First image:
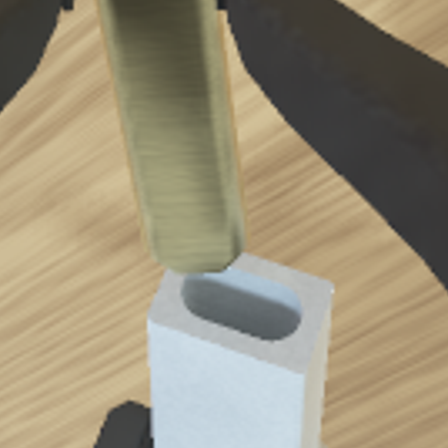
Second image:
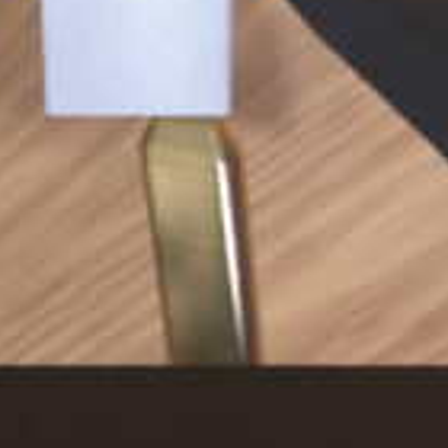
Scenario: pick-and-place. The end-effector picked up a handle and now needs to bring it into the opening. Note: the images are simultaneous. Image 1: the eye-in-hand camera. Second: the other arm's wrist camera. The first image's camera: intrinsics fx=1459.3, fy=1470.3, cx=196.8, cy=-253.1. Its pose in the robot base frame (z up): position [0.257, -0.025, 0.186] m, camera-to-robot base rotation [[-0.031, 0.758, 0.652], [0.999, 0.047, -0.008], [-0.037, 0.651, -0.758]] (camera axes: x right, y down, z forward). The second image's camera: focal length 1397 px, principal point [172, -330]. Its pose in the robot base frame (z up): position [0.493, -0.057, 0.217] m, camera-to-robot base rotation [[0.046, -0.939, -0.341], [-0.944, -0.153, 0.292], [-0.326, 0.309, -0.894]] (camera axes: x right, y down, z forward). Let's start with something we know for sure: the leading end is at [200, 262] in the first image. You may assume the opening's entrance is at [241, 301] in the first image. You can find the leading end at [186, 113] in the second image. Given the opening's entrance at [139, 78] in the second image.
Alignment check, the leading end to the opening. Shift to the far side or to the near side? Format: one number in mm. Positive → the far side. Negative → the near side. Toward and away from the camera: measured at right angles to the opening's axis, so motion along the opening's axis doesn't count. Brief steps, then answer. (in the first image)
The first image: leading end at [200, 262], opening at [241, 301]
The second image: leading end at [186, 113], opening at [139, 78]
Let g be the gap along the axis, d the offset away from the first image's camera, and s the offset to the right in the first image
s ≈ -4.5 mm
In the first image it looks 3.7 mm out along the axis: 0.52 g + 0.86 d + 0.02 s = 3.7
In the second image it looks 3.6 mm out along the axis: 0.79 g - 0.57 d - 0.23 s = 3.6
Solving: g = 4.5 mm, d = 1.7 mm
Final answer: -1.7

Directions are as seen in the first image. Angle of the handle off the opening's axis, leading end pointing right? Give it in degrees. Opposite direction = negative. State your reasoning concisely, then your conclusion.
Leading end at [200, 262]
30 mm back along its center line: [169, 75]
If it were straight, that would be at [199, 82]
The difference has a component of 29.9 px left
At about 10.48 px/mm, that's 29.9 / 10.48 = 2.9 mm
Its back end leans asin(2.9 / 30) = 6° that way, so its leading end points right
Final answer: 6

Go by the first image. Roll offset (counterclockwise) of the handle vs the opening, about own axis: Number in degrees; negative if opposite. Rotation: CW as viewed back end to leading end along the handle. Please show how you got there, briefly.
Across its leading end, its midline runs from [169, 264] to [231, 259]
Matched to the opening, that would run from [171, 254] to [229, 270]
So it's rolled about 22° counterclockwise
Final answer: 22
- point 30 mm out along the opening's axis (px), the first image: [245, 127]
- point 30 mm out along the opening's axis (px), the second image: [142, 304]
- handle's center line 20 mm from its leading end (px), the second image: [204, 264]
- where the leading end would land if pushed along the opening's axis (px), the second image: [186, 77]
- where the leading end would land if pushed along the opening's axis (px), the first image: [200, 285]
